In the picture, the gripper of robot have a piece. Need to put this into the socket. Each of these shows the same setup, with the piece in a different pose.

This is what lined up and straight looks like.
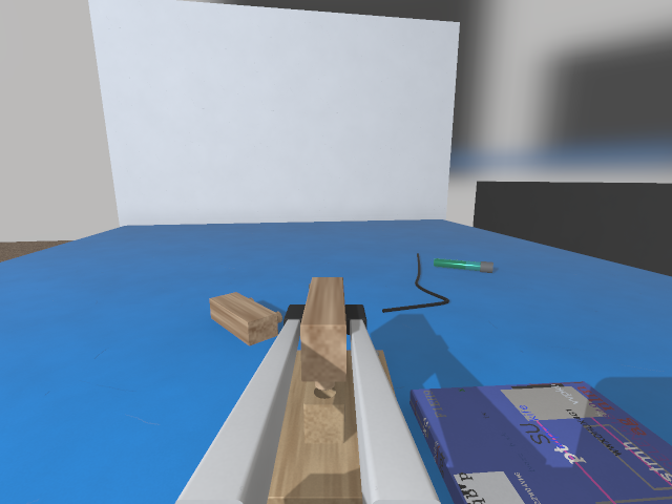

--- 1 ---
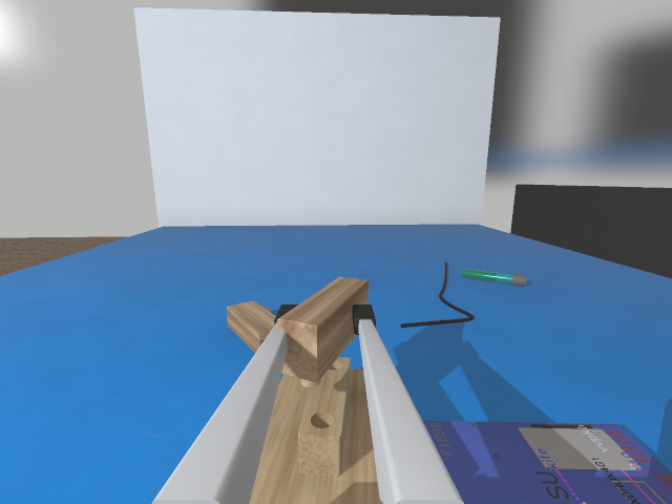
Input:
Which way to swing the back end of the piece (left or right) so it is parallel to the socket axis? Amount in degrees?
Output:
0°

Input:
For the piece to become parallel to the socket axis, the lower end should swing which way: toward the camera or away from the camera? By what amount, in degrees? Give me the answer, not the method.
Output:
0°

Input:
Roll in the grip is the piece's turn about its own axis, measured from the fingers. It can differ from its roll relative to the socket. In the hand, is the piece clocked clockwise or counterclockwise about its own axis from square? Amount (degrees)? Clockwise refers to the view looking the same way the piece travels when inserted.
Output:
Clockwise, 23°
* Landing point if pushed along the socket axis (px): (330, 379)

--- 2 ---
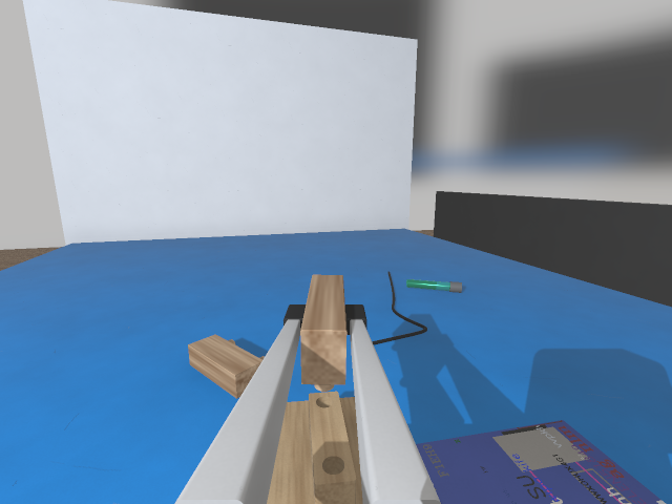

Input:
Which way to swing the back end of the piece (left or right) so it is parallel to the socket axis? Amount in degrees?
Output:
Left, 1°

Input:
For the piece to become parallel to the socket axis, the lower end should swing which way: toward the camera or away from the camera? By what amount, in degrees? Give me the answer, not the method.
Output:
Toward, 3°

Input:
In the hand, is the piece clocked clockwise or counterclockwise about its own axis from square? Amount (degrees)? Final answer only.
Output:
0°
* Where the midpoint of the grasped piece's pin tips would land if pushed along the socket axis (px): (326, 416)

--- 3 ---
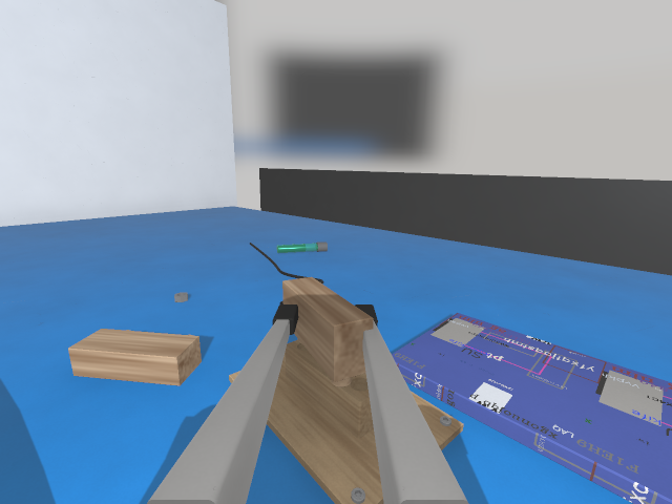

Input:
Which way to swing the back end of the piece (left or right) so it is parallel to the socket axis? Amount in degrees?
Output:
Right, 1°

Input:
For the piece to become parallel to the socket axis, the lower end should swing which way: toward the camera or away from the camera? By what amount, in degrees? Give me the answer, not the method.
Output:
Away, 2°

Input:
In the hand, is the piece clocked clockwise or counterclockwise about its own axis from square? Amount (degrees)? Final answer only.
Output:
Counterclockwise, 26°
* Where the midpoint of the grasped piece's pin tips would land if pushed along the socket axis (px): (321, 364)

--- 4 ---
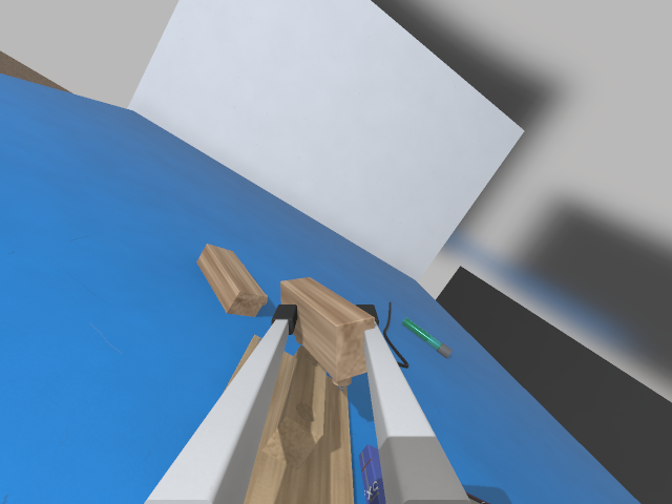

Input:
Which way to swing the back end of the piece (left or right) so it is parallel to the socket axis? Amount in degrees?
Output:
Right, 31°

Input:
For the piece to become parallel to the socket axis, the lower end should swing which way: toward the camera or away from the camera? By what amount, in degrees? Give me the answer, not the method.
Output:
Toward, 10°

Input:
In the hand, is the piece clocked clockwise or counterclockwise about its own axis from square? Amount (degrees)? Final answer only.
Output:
Counterclockwise, 28°
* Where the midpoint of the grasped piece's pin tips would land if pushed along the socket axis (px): (310, 374)

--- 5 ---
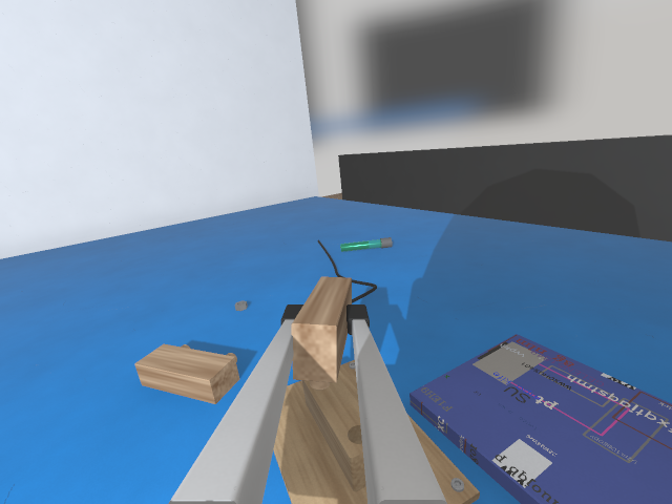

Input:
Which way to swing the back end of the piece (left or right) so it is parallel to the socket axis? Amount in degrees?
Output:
Left, 6°

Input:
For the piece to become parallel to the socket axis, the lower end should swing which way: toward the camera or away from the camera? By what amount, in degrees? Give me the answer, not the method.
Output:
Away, 5°

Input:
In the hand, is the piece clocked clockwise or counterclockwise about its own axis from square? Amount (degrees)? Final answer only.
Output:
Clockwise, 8°
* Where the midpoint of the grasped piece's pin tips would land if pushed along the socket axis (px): (331, 390)

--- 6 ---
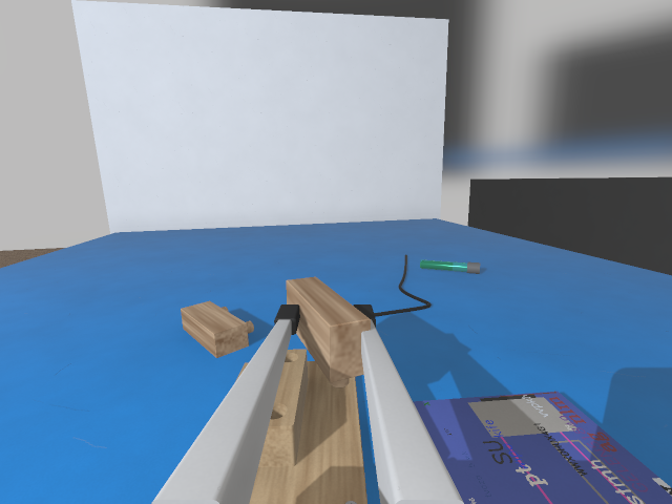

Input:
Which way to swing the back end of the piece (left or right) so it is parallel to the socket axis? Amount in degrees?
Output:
Left, 1°

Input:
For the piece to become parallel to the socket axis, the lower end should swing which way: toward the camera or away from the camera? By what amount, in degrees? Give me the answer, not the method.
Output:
0°

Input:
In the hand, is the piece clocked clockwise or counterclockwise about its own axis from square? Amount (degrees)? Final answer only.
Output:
Counterclockwise, 23°
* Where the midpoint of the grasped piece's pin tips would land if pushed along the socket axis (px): (322, 369)

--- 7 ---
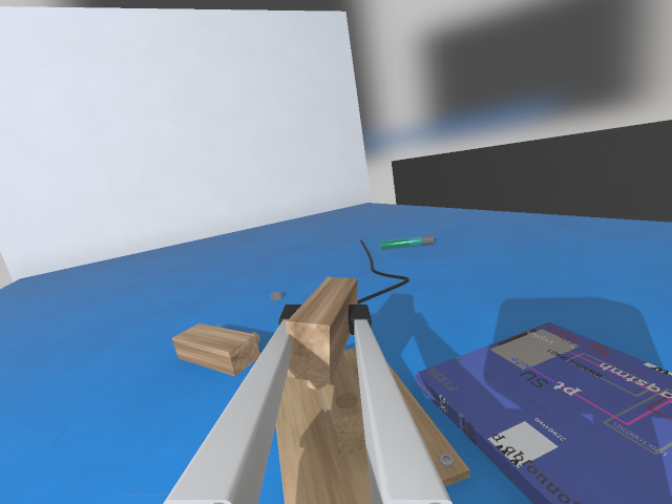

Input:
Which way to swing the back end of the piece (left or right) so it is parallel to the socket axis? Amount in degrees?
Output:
Left, 9°

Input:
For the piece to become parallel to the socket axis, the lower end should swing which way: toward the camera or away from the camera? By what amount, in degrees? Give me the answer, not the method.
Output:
Away, 1°

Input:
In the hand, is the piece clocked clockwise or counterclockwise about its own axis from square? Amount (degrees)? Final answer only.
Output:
Clockwise, 13°
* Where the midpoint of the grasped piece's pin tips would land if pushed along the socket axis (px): (330, 370)
